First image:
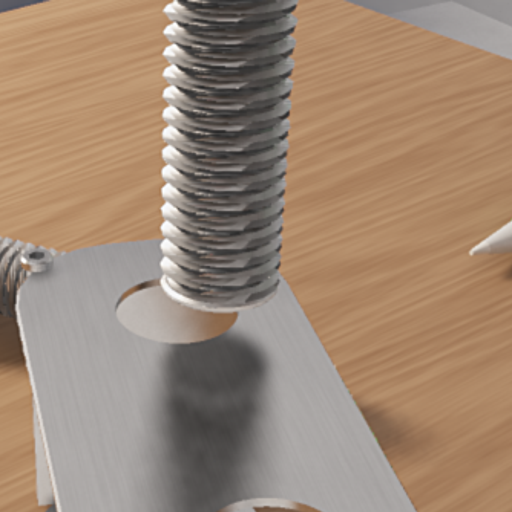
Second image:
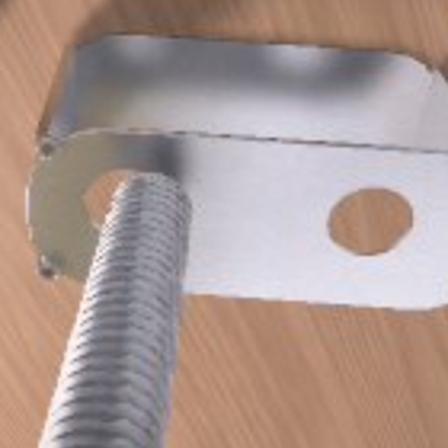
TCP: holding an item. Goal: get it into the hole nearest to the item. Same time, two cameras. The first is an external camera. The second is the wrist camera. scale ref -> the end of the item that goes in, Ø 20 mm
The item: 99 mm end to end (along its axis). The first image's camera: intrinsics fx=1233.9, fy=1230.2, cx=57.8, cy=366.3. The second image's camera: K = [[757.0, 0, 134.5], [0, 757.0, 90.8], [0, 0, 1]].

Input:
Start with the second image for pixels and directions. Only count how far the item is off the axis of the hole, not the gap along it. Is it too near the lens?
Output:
Yes
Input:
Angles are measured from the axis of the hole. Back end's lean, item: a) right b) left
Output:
b
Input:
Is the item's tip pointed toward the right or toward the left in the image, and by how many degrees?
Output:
Toward the right, 5°
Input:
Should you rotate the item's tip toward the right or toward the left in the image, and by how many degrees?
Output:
Toward the left, 5°
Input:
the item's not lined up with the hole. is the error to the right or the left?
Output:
to the right
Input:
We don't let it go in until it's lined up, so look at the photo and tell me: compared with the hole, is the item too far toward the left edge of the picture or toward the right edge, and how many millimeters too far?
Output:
Toward the right edge, 6.3 mm
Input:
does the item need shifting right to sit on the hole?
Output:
no
